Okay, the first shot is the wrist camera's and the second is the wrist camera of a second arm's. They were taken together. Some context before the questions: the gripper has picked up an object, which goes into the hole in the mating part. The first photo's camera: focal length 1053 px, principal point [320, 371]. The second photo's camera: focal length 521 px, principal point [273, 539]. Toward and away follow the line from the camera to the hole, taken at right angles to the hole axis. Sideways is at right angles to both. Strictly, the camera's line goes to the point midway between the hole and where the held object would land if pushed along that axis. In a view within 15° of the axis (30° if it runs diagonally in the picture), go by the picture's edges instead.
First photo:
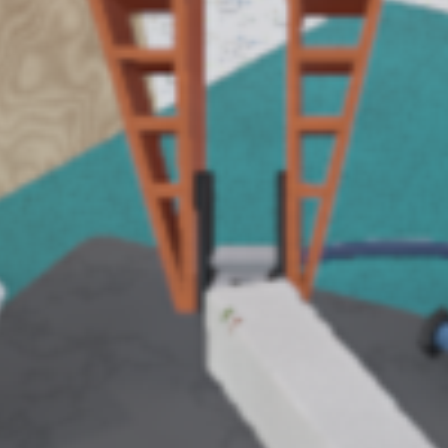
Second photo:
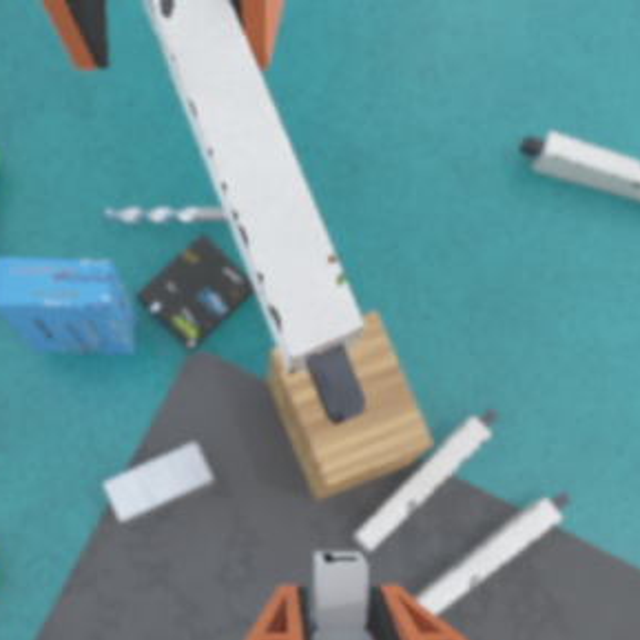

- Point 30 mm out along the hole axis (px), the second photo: [346, 377]
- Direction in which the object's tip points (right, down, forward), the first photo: [-0.38, -0.44, 0.81]
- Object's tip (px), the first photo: [224, 295]
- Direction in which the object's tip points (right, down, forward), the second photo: [0.39, 0.92, 0.09]
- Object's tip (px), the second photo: [350, 418]
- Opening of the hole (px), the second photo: [340, 558]
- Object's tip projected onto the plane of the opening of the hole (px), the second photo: [344, 576]
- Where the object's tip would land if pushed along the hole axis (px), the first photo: [240, 256]
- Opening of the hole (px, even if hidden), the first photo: [238, 315]
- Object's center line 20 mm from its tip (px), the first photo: [275, 360]

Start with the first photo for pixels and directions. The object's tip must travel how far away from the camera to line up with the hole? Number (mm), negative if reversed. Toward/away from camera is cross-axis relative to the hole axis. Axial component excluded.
9

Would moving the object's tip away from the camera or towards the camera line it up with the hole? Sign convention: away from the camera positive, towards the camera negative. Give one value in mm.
9
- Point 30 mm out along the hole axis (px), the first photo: [218, 377]
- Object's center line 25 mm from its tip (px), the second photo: [283, 251]

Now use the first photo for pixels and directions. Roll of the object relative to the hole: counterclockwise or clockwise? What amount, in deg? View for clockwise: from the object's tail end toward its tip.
Hard to tell from this view: probably between 4° clockwise and 27° counterclockwise. I'd look again from closer, or from another side.
